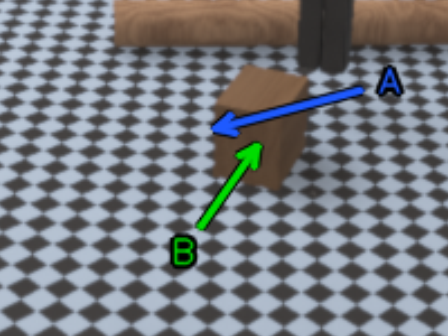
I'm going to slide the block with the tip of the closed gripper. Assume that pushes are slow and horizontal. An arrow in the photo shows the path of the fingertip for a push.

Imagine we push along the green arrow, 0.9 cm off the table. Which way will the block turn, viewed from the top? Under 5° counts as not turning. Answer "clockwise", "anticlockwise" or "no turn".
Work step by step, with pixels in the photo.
The push goes from (200, 226) to (257, 146).
In the photo, it goes mostly up.
The center of mass is at (261, 126). Projected to the push's height, it's at (261, 140).
The push's line passes through the center of mass.
Pushing up, through the center of mass, slides it with almost no turn.
Answer: no turn
